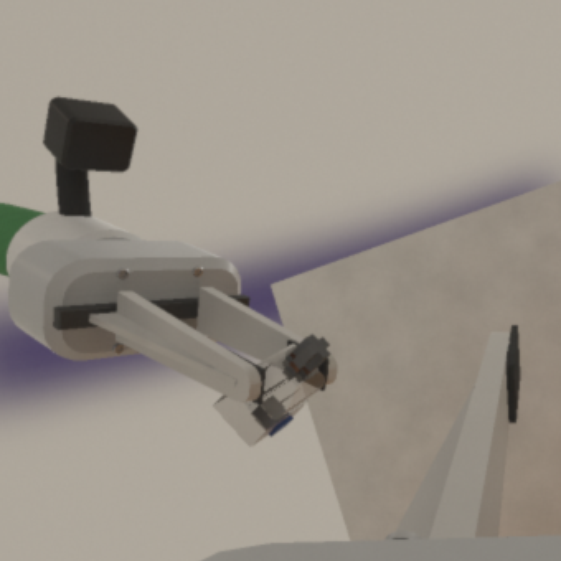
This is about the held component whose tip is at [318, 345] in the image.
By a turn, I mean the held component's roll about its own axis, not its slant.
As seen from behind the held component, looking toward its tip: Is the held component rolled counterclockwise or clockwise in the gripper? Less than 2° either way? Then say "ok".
clockwise
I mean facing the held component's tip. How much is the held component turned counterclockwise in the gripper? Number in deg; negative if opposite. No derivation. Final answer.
19
